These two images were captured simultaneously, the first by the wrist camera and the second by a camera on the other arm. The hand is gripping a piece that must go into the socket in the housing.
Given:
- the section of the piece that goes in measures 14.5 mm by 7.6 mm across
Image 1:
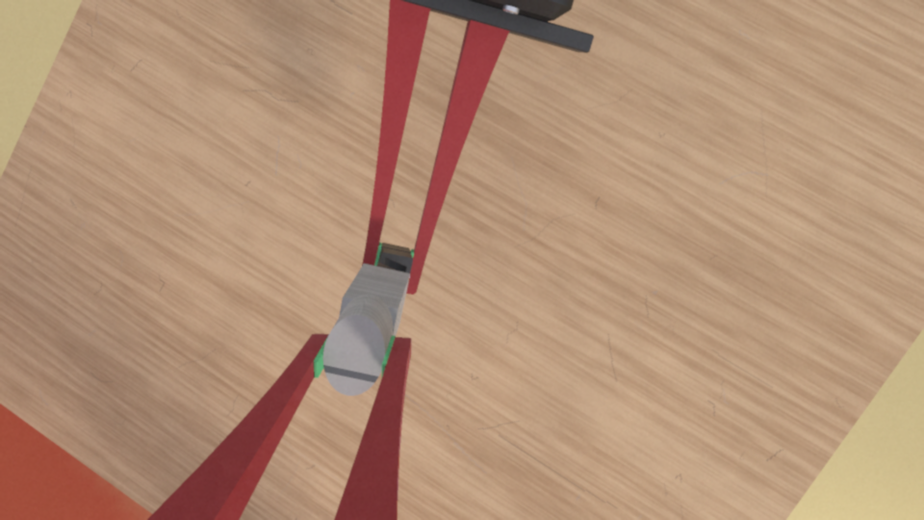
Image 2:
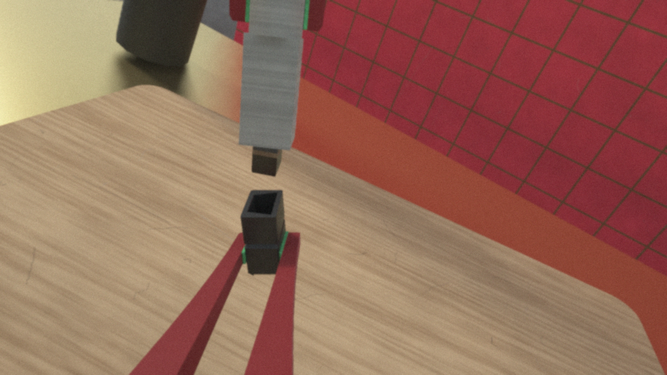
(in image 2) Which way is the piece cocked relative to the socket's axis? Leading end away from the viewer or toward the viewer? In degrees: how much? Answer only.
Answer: 6 degrees toward
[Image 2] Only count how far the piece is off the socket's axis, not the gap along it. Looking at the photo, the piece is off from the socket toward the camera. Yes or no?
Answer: Yes
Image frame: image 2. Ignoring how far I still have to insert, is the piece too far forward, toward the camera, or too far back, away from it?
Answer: It's too far forward.
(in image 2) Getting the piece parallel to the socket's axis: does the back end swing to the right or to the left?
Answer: Left
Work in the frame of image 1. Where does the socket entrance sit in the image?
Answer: x=392, y=280
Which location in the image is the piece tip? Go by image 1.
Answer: x=386, y=284
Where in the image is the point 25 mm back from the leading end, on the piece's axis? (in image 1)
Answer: x=373, y=311
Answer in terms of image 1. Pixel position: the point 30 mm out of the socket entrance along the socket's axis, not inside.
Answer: x=394, y=301
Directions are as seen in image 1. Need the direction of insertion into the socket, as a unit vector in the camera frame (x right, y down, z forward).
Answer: [-0.14, -0.18, 0.97]
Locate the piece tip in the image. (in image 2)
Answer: x=266, y=168
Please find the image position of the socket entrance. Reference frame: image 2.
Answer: x=262, y=202
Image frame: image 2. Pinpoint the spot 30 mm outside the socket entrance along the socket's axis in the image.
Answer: x=253, y=115
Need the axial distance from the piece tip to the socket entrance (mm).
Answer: 13.0
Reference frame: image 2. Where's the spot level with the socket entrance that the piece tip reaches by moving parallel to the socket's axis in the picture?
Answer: x=269, y=204
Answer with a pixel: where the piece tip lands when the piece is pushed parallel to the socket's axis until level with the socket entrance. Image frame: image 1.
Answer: x=385, y=276
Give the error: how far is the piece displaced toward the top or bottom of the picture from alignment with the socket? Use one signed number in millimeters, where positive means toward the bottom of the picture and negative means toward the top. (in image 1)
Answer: -1.5 mm
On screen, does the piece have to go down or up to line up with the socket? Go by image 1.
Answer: Down
